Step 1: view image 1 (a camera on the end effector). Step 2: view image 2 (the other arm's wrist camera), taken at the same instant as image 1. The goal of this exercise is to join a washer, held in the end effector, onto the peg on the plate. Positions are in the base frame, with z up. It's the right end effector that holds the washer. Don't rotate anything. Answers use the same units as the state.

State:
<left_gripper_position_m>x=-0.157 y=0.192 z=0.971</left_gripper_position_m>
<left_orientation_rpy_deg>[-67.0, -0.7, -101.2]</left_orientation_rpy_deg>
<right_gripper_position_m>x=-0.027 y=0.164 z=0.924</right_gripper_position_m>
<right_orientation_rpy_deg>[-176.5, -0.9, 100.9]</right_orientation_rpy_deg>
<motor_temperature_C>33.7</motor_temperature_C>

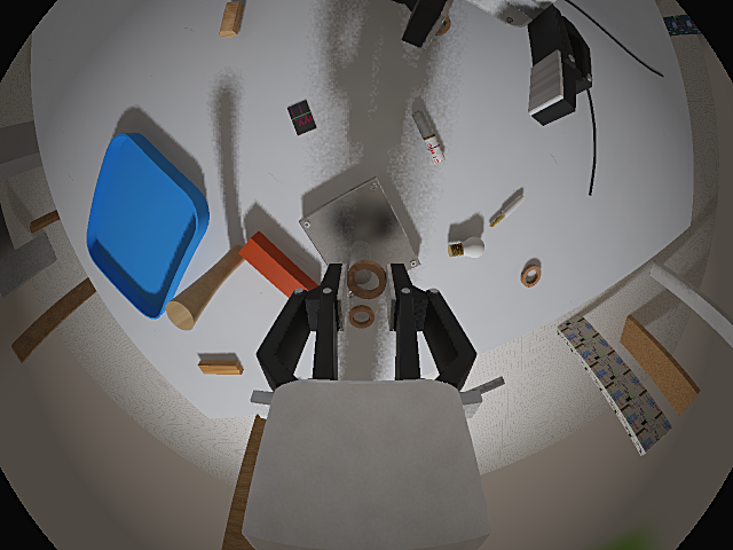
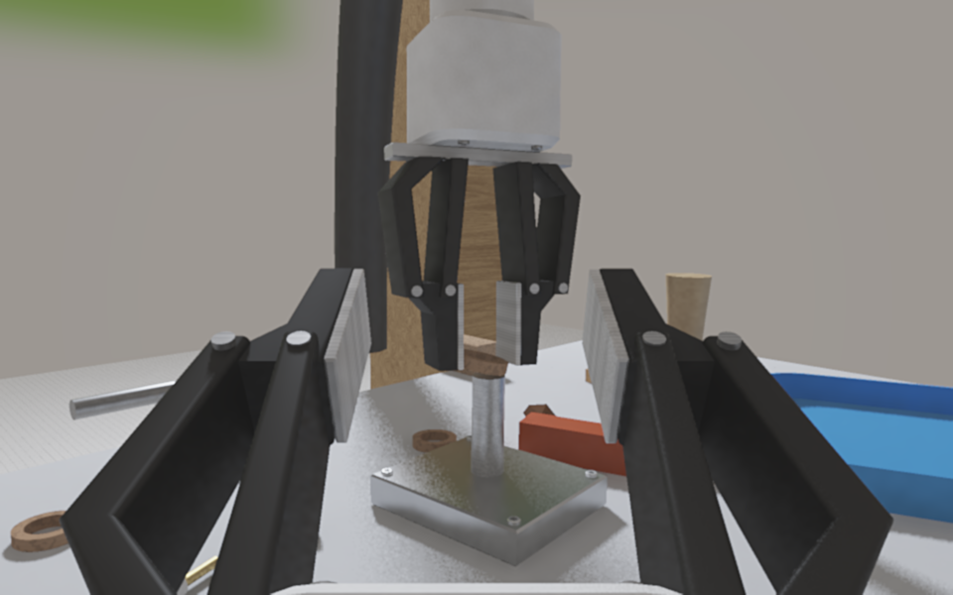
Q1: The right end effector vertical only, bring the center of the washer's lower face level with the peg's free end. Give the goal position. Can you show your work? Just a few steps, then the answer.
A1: Now at x=-0.027 y=0.164 z=0.924
Move by x=0.000 y=0.000 z=-0.004
x: -0.027 + 0.000 = -0.027
y: 0.164 + 0.000 = 0.164
z: 0.924 - 0.004 = 0.920
=> x=-0.027 y=0.164 z=0.920
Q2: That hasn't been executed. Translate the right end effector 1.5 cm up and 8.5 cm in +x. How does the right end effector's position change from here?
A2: x=0.085 y=0.000 z=0.015
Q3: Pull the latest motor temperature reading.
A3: 33.7 C
